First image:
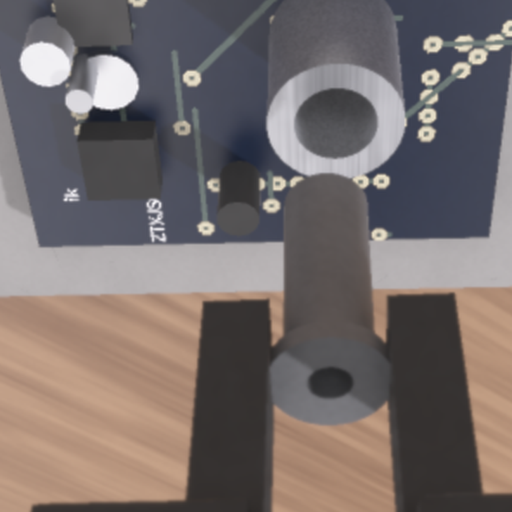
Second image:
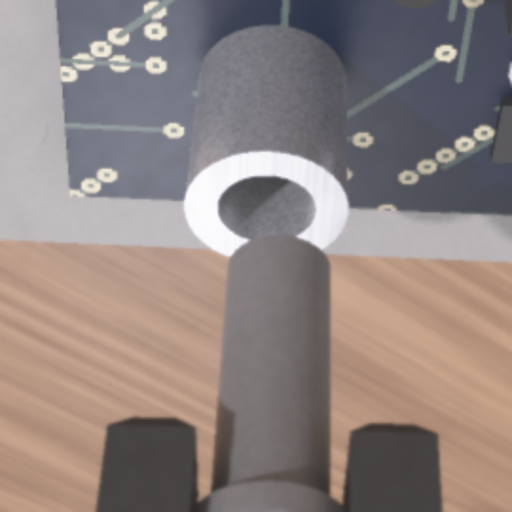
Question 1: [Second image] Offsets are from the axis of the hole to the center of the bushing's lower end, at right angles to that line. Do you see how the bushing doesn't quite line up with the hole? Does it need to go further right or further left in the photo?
It needs to go further left.
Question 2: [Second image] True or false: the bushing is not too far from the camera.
True
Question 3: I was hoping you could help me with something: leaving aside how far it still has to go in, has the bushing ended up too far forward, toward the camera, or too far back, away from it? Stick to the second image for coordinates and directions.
forward
